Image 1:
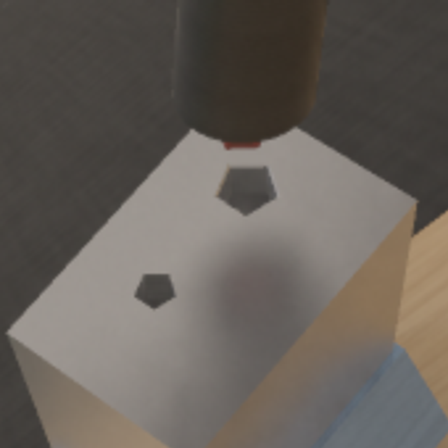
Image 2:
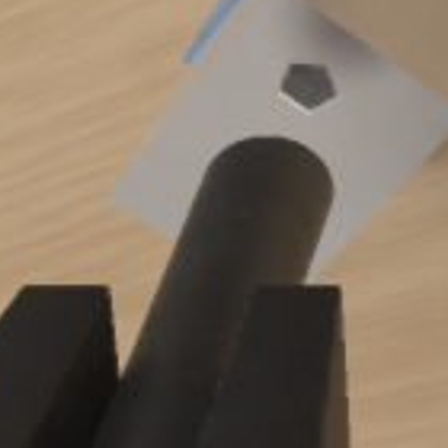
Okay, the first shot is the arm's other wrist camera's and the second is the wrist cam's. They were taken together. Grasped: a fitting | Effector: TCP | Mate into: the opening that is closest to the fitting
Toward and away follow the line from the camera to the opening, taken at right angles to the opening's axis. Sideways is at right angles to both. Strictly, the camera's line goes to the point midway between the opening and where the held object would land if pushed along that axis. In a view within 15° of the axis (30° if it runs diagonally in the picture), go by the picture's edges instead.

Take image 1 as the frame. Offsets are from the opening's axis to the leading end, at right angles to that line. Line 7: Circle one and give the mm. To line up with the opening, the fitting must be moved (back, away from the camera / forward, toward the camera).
Back, away from the camera, 2.7 mm
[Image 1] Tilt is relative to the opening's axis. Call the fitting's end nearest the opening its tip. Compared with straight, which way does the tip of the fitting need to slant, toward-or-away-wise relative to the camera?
Away from the camera
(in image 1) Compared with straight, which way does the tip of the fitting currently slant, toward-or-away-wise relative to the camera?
Toward the camera
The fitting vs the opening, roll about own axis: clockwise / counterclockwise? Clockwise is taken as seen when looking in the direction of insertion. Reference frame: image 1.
clockwise
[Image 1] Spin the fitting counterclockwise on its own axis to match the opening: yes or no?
yes
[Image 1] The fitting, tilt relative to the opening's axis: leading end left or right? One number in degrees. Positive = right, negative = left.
-6
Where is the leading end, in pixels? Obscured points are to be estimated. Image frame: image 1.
[240, 131]
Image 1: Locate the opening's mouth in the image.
[247, 187]
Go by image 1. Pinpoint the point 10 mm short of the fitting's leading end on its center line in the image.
[248, 49]
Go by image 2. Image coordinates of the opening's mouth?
[307, 86]
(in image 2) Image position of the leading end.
[275, 169]
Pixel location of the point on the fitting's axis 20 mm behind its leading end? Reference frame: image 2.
[238, 268]
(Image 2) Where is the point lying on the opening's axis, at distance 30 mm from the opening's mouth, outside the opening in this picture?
[228, 251]
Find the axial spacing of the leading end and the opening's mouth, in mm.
12.5
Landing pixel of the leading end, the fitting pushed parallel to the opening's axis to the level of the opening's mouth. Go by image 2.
[305, 106]
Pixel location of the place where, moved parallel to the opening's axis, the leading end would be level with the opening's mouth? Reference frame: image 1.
[243, 208]
